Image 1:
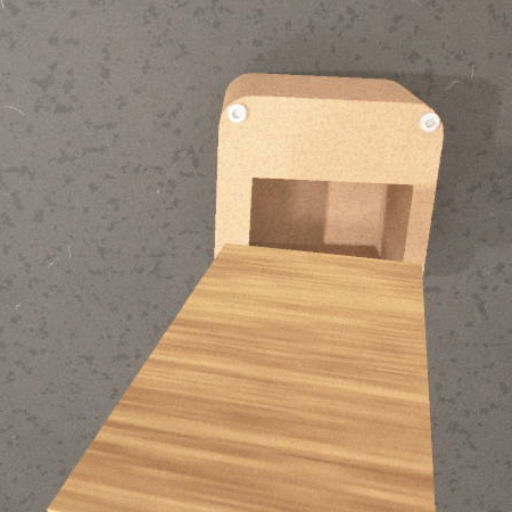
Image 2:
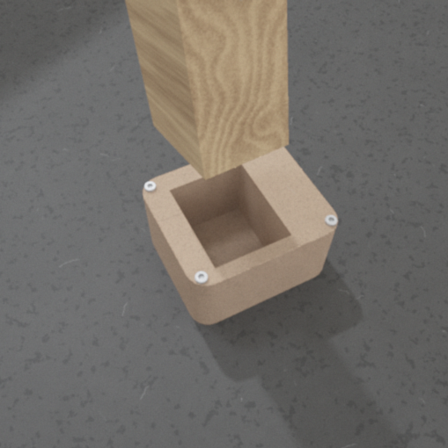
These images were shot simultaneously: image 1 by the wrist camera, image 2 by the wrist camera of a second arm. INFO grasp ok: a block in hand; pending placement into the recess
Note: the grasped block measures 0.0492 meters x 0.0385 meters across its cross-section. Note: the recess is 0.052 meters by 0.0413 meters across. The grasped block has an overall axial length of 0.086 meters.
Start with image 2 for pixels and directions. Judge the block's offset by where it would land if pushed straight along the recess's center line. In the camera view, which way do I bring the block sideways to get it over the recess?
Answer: To the right
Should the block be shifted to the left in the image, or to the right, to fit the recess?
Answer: It should be shifted to the right.
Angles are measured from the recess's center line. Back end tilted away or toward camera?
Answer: away
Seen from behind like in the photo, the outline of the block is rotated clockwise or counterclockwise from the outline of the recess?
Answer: counterclockwise
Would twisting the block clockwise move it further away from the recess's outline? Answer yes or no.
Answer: No
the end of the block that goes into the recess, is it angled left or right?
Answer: right
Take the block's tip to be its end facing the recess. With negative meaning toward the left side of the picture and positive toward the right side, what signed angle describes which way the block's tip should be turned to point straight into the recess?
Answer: -6°
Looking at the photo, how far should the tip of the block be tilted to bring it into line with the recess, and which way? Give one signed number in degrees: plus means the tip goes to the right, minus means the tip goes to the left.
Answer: -6°
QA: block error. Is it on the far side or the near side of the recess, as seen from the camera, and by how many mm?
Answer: Far side, 6.3 mm
